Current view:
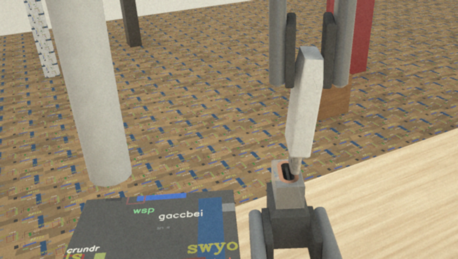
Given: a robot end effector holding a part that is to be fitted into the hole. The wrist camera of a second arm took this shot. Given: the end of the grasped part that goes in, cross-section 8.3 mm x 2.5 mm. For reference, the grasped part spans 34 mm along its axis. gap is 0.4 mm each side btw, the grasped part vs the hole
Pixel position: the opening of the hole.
(287, 171)
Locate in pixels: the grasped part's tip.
(293, 166)
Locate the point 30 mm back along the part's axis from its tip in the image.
(308, 69)
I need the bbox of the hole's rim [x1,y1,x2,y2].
[280, 162, 294, 180]
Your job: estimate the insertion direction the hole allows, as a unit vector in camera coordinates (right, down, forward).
[0.05, 0.88, 0.48]
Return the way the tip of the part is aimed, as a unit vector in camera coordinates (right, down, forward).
[-0.05, 0.86, 0.52]
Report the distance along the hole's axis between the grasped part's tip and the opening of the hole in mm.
1.8 mm
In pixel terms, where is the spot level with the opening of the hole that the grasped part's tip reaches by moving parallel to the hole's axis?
(293, 171)
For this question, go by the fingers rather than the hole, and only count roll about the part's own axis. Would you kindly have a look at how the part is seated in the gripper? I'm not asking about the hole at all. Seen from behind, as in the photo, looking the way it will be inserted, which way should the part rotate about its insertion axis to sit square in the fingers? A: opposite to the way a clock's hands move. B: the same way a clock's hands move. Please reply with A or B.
B
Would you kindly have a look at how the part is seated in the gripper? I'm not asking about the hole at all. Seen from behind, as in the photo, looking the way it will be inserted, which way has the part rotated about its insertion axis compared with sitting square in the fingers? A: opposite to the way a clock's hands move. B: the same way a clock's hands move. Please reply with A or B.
A
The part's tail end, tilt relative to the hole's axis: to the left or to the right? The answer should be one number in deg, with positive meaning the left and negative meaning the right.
-5.7
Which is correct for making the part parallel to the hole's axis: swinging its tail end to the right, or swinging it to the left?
left
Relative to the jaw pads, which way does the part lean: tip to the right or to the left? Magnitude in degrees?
left, 5.5 degrees
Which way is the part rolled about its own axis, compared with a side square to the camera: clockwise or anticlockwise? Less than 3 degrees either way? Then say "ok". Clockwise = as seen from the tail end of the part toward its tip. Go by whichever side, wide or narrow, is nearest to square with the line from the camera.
anticlockwise
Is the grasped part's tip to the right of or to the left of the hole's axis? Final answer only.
right
